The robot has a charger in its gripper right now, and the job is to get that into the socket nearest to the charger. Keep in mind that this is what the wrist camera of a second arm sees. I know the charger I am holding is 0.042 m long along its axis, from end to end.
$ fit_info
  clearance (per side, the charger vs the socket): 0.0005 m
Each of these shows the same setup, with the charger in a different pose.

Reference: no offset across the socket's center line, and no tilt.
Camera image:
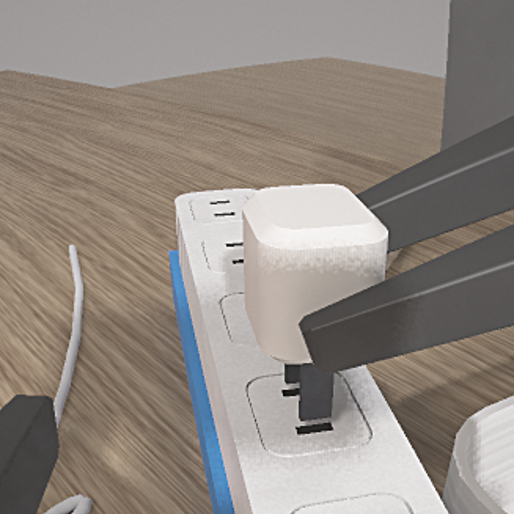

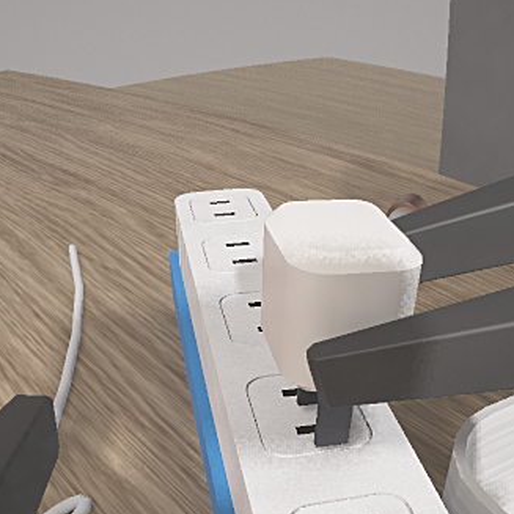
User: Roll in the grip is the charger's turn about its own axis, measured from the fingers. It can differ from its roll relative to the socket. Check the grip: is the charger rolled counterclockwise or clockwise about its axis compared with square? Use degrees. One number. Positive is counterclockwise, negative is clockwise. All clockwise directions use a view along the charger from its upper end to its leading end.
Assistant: 12
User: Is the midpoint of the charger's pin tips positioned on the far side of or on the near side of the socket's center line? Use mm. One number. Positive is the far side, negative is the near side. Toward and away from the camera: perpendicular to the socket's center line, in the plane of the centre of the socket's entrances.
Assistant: -7.3
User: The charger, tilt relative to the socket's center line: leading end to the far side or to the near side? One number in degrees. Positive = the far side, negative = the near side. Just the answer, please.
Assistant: 0

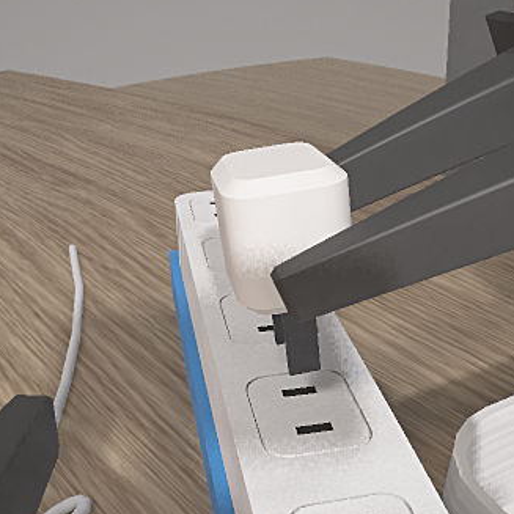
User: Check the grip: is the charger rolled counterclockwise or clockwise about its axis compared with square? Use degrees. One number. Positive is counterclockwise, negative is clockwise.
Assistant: 0
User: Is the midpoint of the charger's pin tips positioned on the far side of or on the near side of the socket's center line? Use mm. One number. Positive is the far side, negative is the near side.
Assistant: 6.6
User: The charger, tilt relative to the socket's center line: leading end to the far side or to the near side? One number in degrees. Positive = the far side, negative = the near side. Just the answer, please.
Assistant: -1

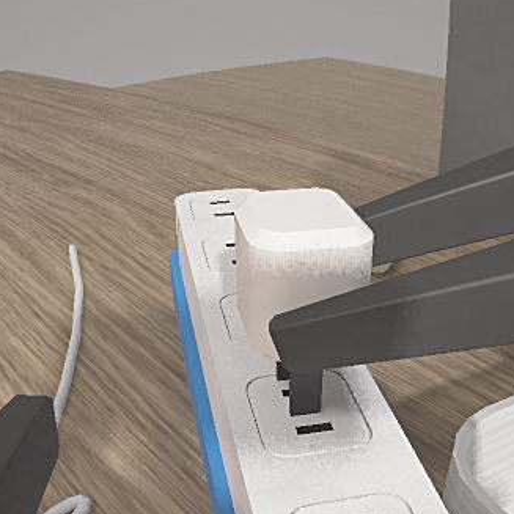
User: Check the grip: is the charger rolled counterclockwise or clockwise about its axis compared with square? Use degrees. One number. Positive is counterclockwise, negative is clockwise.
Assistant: 13
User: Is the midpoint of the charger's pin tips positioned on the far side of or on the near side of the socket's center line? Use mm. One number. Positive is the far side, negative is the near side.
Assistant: 4.5
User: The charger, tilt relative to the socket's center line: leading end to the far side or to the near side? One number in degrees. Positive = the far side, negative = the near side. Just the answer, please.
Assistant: 0

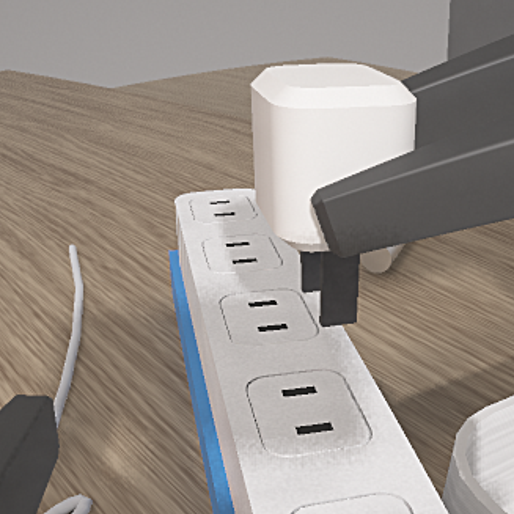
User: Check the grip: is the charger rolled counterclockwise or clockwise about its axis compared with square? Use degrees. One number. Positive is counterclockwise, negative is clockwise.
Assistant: 6
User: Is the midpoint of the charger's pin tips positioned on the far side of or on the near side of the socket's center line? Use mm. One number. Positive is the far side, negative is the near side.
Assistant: -3.1
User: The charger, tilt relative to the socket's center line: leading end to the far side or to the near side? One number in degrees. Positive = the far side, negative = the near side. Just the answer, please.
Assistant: 1
